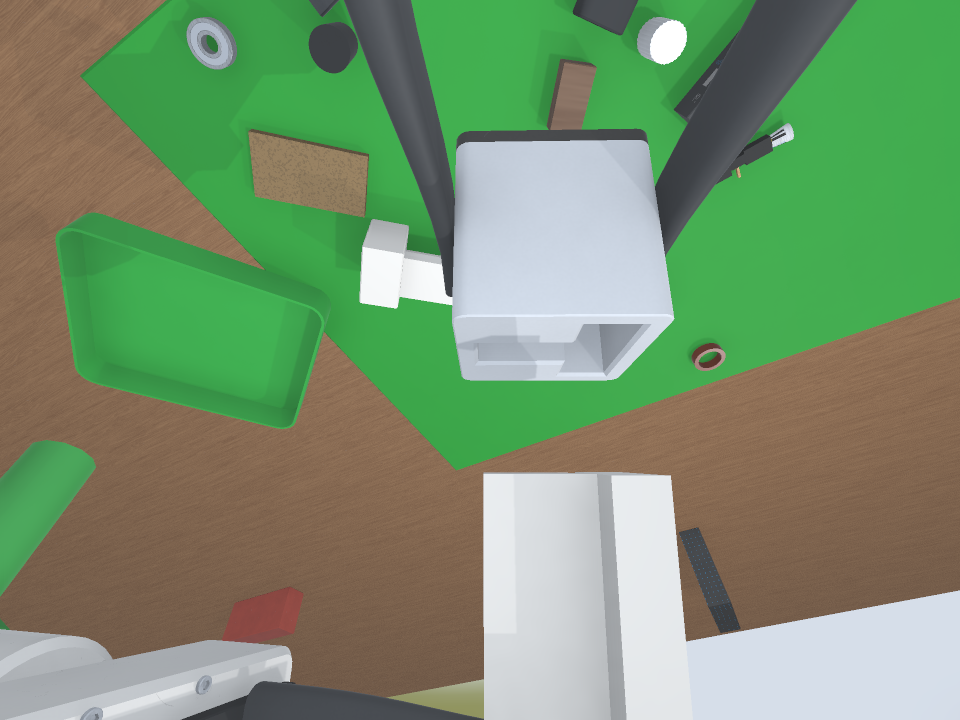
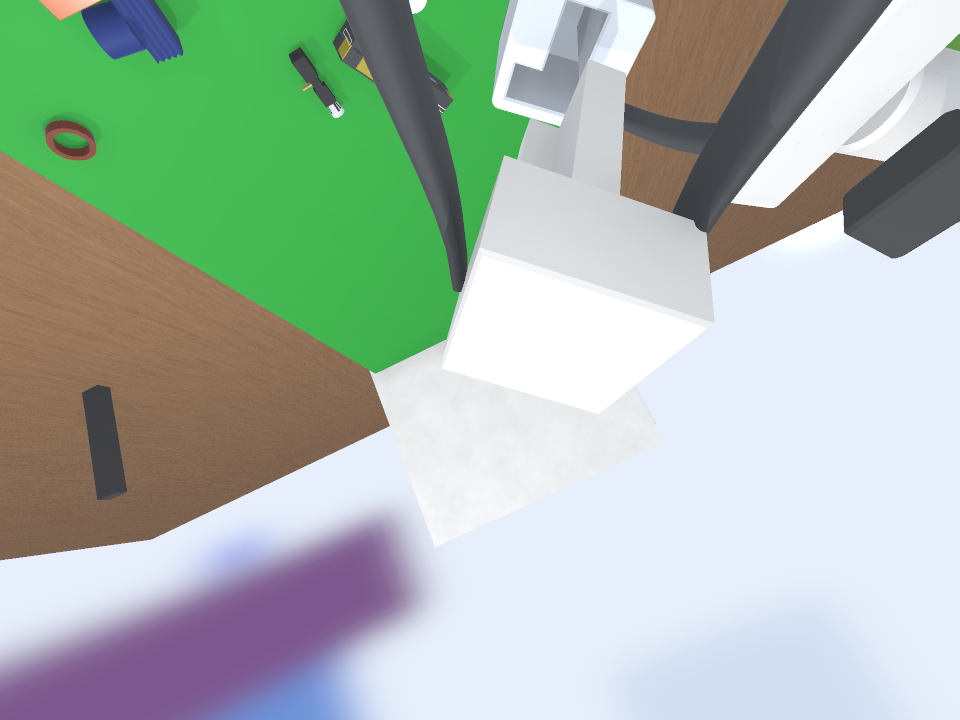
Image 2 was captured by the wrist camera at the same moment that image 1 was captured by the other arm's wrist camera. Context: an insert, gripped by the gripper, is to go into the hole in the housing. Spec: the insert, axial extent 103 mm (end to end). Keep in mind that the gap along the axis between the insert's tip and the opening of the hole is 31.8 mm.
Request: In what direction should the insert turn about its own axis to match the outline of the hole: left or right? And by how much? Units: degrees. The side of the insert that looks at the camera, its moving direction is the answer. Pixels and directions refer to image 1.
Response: 0 deg
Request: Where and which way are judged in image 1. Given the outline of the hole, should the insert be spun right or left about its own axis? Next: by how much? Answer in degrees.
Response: 0 deg
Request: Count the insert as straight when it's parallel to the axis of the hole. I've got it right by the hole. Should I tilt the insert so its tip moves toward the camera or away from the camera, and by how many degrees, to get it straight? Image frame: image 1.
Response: Tip away from the camera, 6°
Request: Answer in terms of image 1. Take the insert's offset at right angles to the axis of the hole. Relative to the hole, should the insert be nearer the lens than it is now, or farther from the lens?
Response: Farther
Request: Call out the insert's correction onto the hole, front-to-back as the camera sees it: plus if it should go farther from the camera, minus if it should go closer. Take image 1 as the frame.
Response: +6.3 mm
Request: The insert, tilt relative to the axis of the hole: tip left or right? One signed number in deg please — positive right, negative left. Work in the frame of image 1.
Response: 1
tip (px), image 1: [561, 473]
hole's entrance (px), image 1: [549, 354]
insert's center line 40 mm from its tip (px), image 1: [568, 665]
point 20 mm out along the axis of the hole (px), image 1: [553, 428]
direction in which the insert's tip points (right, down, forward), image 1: [0.00, -0.98, 0.22]
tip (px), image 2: [583, 117]
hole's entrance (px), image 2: [566, 64]
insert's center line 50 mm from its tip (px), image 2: [571, 209]
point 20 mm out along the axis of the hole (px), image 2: [566, 93]
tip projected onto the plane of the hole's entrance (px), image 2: [581, 69]
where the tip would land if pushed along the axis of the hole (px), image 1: [554, 346]
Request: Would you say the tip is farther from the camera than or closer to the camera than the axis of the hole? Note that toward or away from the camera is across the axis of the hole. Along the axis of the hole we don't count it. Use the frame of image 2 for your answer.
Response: farther
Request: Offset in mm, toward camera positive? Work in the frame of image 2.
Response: -3.1 mm
